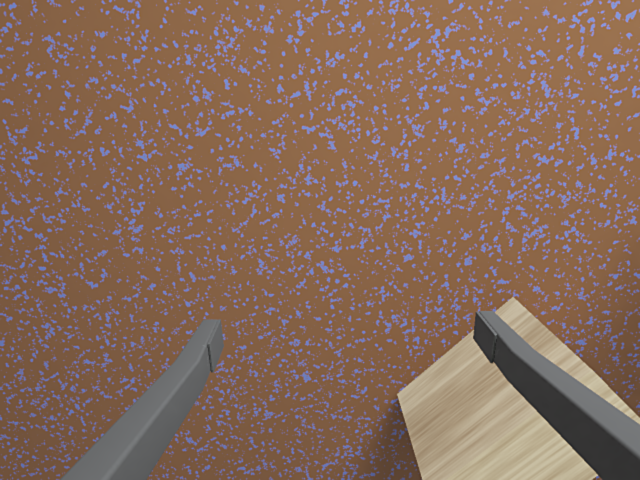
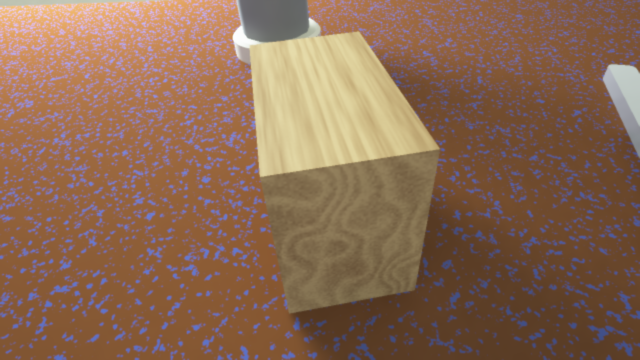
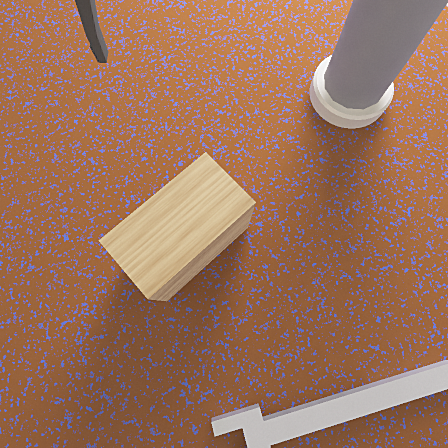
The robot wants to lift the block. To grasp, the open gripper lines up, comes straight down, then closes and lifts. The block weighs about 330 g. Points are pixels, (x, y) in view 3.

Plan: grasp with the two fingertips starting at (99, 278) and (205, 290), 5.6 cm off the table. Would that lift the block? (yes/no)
no
